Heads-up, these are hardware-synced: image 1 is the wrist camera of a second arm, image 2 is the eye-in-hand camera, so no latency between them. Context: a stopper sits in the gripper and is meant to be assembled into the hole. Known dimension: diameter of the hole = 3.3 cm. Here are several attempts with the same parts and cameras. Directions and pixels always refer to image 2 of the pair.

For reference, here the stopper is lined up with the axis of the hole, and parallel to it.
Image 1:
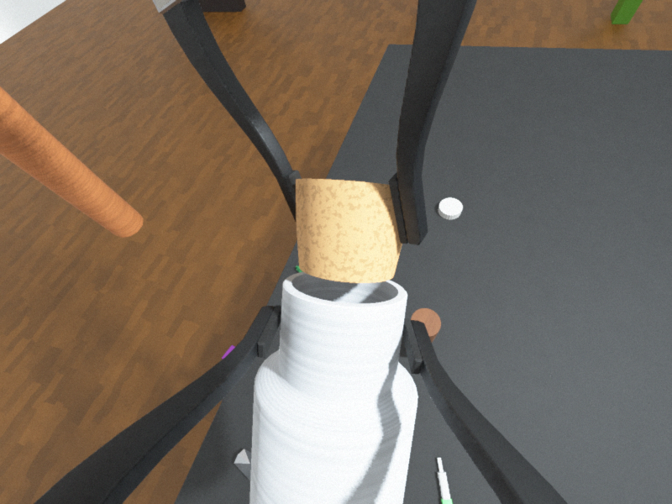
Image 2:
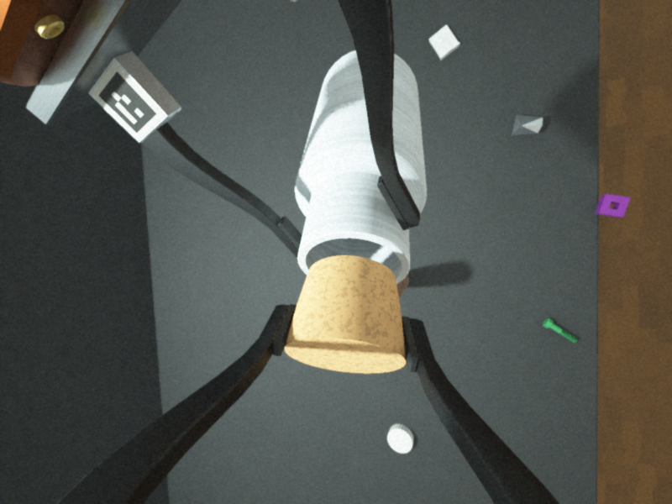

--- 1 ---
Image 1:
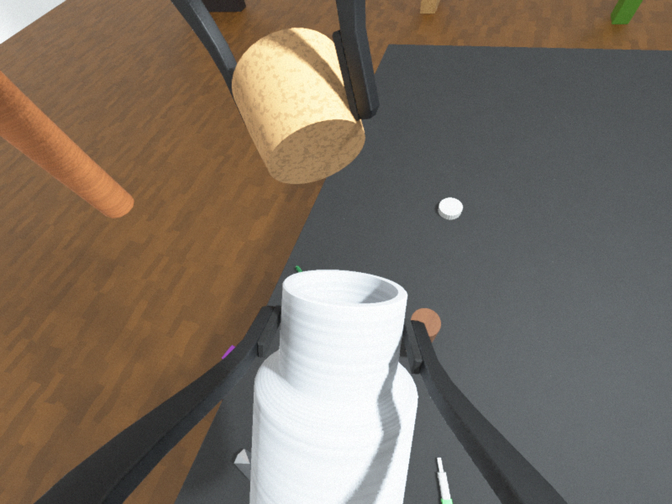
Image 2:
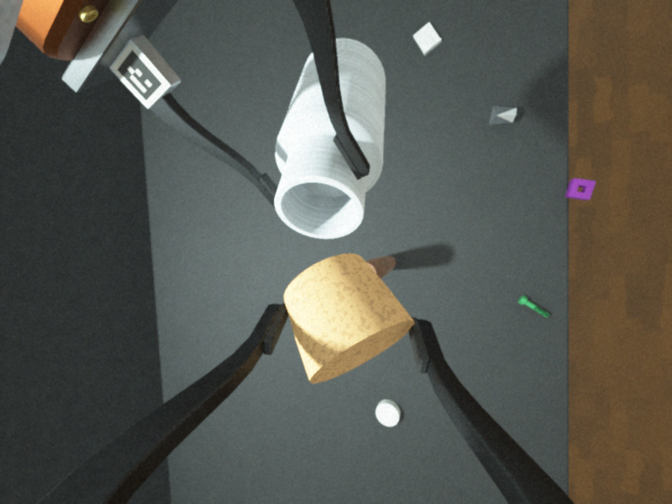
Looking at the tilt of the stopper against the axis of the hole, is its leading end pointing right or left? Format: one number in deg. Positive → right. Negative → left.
-33.3

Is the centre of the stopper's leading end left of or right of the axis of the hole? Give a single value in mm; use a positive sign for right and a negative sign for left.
+7.0
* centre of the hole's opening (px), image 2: [318, 211]
